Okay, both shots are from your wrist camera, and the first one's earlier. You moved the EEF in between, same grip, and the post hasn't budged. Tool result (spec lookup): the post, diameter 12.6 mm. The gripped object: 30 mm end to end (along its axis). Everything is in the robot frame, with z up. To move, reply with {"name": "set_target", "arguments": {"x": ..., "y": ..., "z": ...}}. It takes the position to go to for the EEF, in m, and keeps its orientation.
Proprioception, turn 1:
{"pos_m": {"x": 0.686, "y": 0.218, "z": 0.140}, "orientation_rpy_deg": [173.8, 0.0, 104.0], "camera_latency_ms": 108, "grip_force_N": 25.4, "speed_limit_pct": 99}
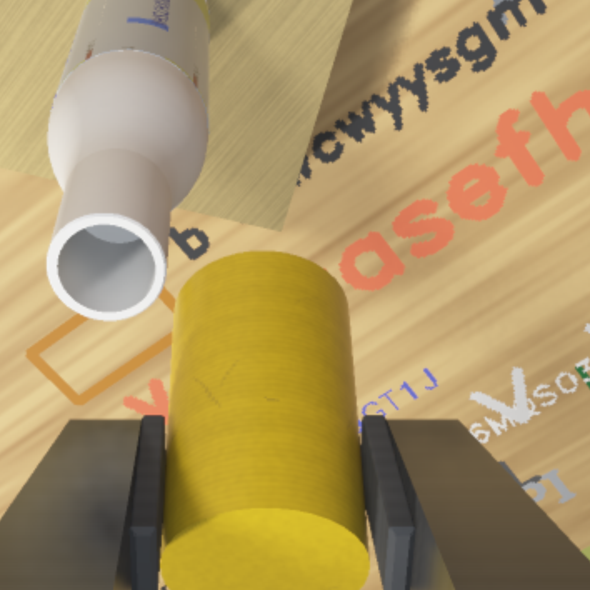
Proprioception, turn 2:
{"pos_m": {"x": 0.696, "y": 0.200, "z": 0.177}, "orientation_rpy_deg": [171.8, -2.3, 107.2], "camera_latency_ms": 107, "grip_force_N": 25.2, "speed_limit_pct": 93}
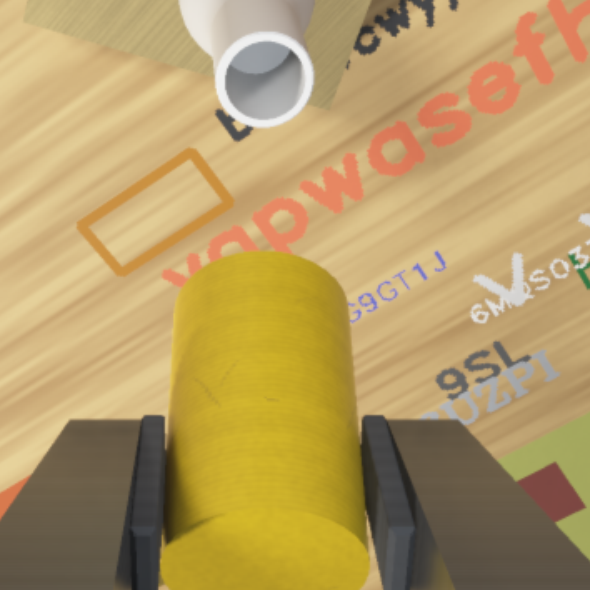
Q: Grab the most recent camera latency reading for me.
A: 107 ms
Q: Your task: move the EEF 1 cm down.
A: {"name": "set_target", "arguments": {"x": 0.696, "y": 0.200, "z": 0.167}}
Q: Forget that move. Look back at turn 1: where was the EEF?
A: {"x": 0.686, "y": 0.218, "z": 0.140}
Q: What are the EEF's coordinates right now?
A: {"x": 0.696, "y": 0.200, "z": 0.177}
